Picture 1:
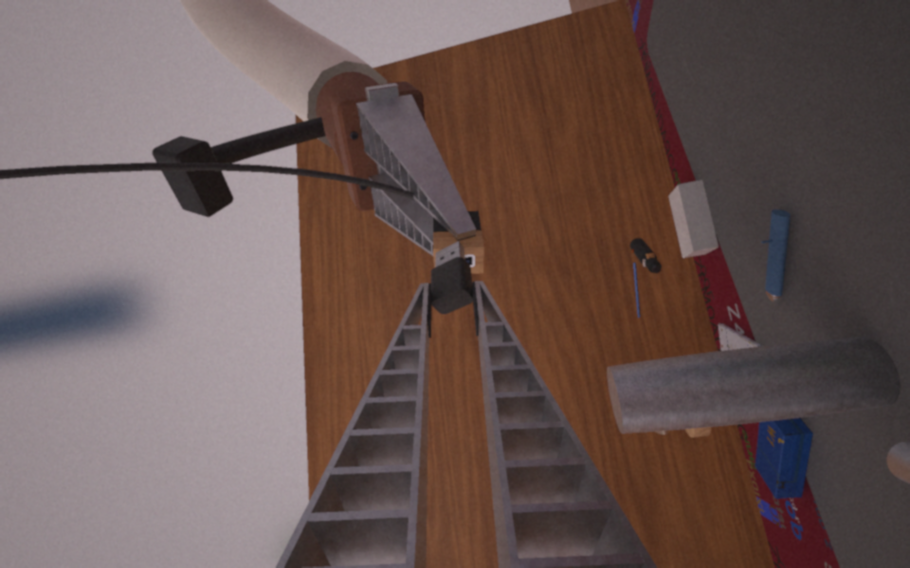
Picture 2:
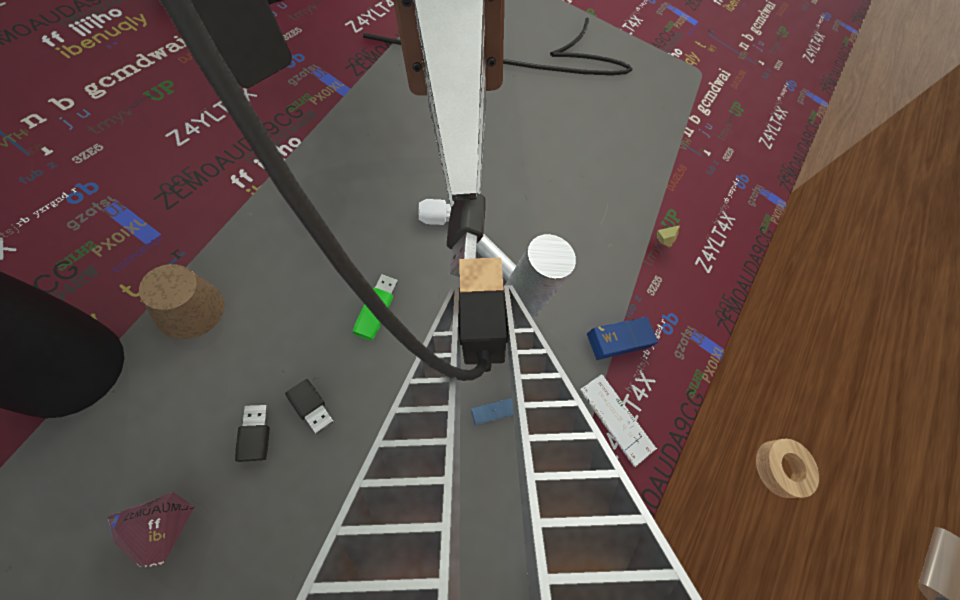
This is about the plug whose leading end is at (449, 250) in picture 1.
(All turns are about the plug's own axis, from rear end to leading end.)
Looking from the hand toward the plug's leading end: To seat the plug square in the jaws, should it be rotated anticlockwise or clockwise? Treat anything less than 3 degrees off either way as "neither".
Clockwise
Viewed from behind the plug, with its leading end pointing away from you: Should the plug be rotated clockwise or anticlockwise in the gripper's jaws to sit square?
Clockwise
